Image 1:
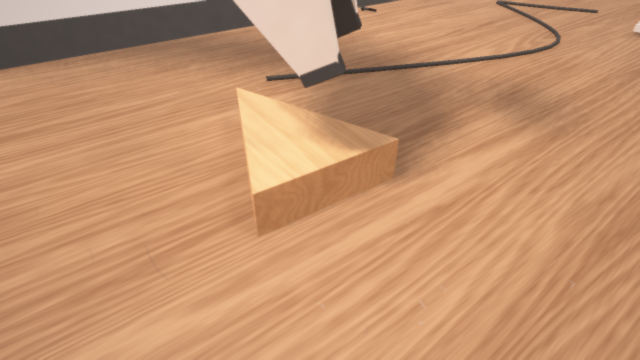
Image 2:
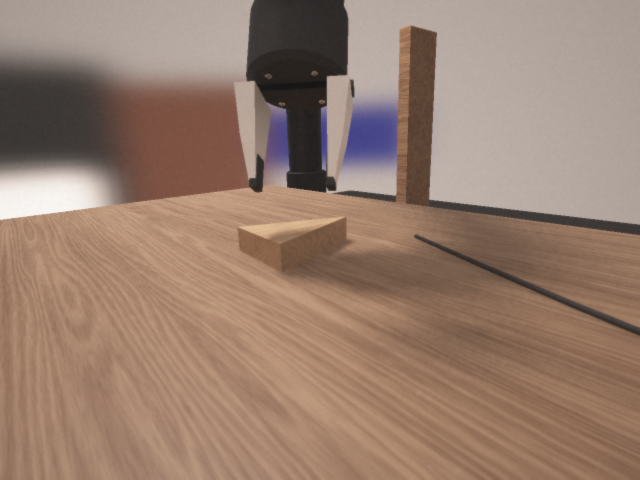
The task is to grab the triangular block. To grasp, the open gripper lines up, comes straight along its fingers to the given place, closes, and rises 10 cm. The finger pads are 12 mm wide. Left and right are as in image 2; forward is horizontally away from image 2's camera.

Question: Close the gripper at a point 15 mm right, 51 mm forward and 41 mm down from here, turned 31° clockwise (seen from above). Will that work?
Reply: Yes.
